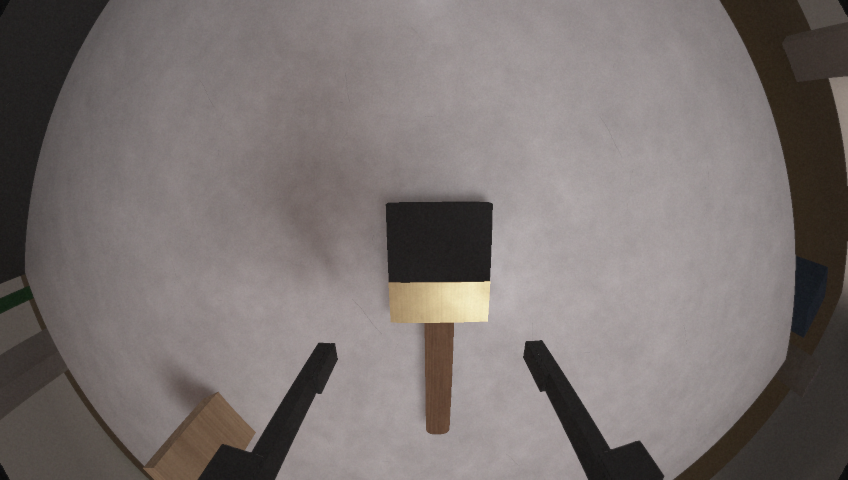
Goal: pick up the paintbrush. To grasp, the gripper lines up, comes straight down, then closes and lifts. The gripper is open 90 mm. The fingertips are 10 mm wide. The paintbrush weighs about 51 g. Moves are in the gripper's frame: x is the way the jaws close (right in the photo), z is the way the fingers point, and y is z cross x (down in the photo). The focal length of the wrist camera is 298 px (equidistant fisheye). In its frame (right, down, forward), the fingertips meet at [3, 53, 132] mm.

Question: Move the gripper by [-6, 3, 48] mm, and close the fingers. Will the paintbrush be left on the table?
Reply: No.
